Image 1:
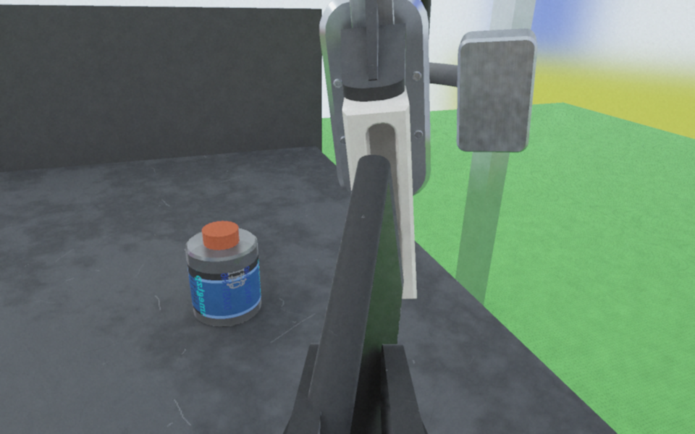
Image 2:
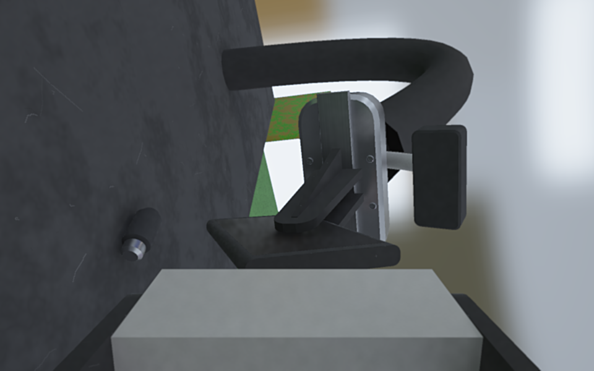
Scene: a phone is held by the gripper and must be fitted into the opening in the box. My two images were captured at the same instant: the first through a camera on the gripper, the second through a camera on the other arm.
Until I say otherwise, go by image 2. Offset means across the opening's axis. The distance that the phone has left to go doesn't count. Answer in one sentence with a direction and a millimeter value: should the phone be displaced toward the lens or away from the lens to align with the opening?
It should be displaced 1.6 mm toward the lens.
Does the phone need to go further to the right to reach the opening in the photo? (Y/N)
N
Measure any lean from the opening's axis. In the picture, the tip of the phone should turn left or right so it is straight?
left
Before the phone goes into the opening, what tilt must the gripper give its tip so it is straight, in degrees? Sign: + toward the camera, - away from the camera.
-7°
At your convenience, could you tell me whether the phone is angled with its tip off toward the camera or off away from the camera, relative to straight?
Toward
